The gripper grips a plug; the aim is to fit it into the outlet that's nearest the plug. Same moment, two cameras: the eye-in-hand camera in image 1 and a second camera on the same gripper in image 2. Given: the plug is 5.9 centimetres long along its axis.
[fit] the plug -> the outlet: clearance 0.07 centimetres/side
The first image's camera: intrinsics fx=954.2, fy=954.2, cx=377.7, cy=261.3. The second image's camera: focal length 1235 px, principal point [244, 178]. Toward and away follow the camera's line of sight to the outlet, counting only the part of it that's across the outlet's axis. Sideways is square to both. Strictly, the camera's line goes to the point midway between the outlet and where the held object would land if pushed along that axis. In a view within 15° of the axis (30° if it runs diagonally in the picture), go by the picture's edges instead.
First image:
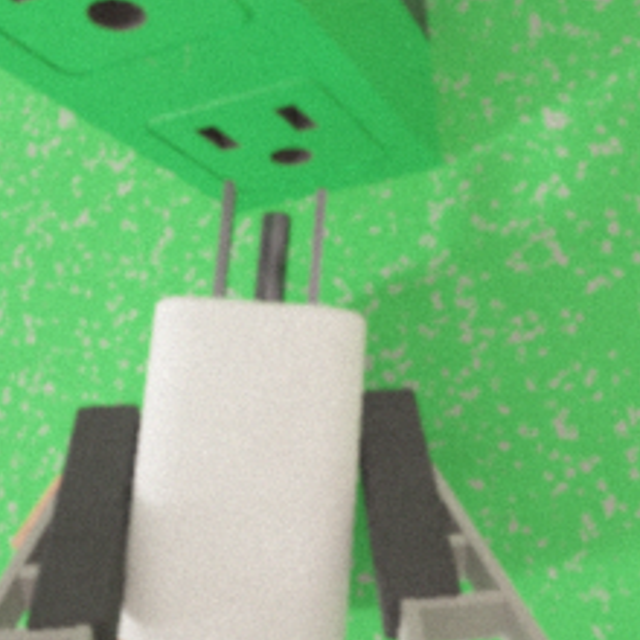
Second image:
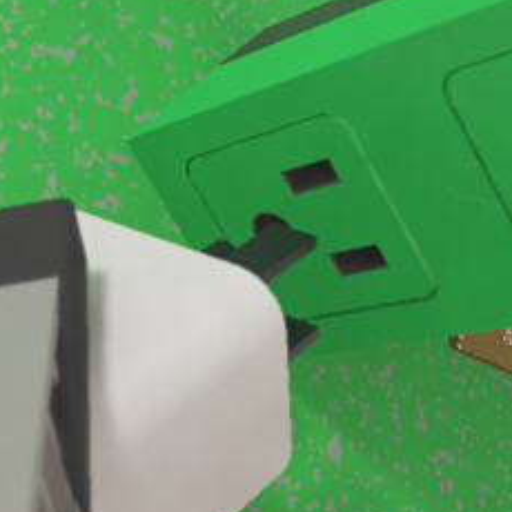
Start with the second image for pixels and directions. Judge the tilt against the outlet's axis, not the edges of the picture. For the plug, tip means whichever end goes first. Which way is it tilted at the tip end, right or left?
right

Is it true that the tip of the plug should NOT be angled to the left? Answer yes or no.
no

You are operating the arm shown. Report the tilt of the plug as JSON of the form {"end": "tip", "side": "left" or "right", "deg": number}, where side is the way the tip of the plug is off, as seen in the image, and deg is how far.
{"end": "tip", "side": "right", "deg": 8}

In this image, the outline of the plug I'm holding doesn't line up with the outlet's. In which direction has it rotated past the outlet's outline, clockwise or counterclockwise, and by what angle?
Clockwise, 27°.

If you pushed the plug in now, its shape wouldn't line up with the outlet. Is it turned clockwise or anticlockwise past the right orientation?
It's turned clockwise past it.

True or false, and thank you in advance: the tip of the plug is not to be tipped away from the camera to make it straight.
True

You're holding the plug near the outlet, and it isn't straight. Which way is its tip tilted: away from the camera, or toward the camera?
away
